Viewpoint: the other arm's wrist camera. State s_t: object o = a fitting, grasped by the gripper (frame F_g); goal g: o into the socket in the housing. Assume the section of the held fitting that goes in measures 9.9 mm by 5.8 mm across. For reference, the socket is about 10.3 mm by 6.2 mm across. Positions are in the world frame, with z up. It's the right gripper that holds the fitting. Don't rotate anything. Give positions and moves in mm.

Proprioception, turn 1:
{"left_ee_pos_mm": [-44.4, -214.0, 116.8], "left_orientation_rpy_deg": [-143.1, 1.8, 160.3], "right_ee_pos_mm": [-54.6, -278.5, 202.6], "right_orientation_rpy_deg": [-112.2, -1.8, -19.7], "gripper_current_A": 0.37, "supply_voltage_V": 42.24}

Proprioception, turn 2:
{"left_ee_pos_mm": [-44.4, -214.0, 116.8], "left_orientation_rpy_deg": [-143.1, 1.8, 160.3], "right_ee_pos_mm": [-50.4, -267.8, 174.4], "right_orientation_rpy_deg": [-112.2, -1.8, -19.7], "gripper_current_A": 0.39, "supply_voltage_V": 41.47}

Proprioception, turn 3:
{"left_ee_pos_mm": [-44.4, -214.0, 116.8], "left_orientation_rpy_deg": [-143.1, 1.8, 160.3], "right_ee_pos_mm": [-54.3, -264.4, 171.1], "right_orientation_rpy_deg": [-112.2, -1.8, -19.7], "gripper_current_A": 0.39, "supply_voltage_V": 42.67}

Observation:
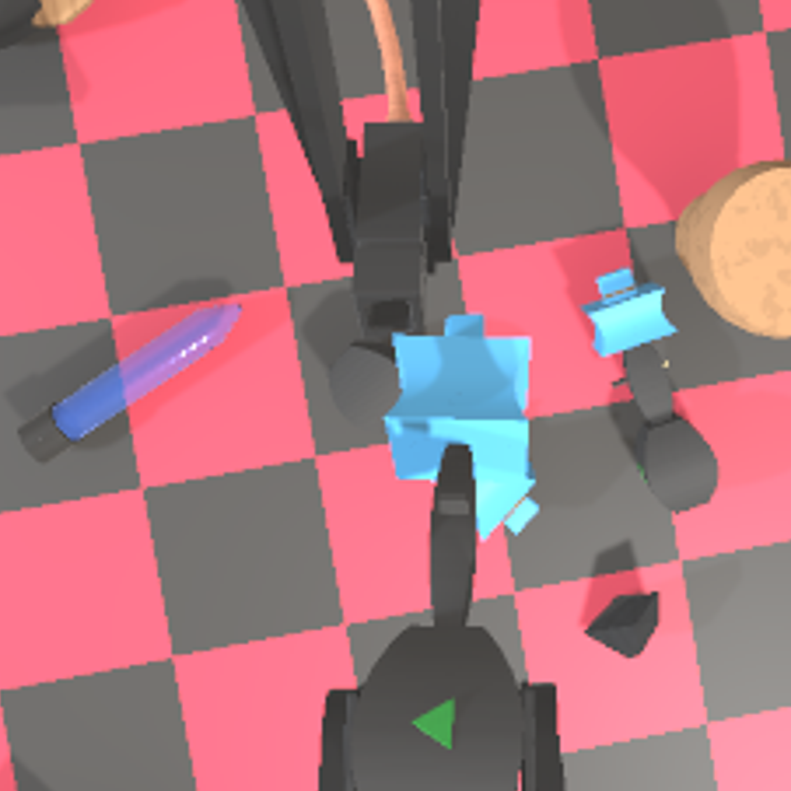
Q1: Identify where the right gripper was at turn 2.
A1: [-50.4, -267.8, 174.4]
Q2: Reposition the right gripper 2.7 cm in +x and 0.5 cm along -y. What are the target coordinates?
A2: [-27.3, -269.4, 171.1]
